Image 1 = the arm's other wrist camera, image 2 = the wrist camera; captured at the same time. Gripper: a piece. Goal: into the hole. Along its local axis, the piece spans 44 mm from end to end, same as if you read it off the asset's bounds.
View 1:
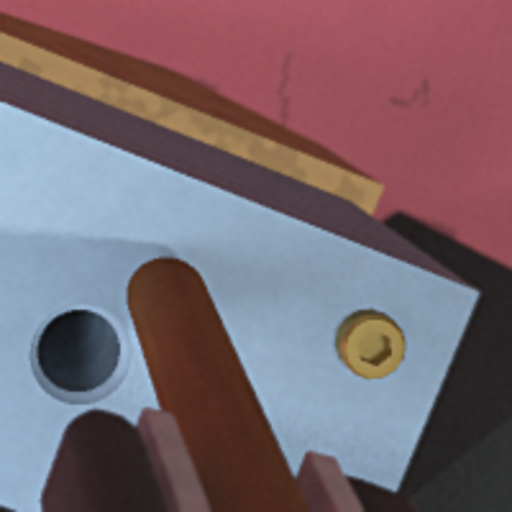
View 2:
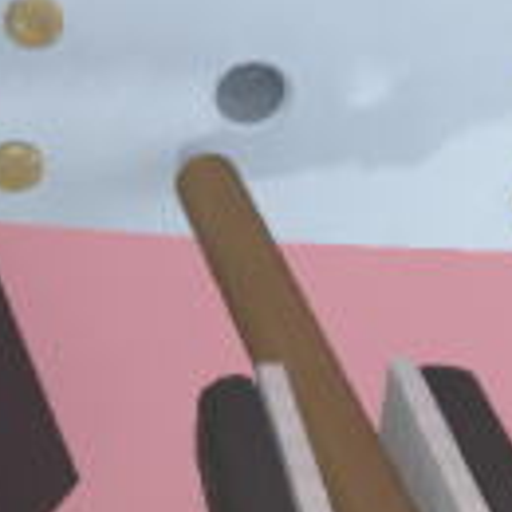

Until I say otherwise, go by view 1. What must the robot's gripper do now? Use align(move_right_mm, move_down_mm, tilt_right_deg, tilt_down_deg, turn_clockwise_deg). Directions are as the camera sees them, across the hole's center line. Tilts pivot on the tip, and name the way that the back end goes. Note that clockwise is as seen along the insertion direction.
align(-4.7, 4.4, 8, -1, 0)

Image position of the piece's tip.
[165, 294]

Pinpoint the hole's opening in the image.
[80, 354]

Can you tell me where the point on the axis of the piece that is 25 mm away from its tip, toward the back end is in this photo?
[236, 475]

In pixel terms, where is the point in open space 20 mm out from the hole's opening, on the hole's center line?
[166, 494]

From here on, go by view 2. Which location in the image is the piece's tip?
[205, 179]

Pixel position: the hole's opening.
[250, 98]

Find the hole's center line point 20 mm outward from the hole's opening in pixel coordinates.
[299, 264]

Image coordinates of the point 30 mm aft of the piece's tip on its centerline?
[334, 445]

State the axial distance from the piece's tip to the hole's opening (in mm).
2 mm

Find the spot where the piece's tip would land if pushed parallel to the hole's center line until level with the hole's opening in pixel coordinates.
[201, 162]

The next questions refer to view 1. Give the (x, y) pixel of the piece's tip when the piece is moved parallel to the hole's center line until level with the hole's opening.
[156, 282]

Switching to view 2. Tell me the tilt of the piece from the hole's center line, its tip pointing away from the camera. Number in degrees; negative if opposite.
1
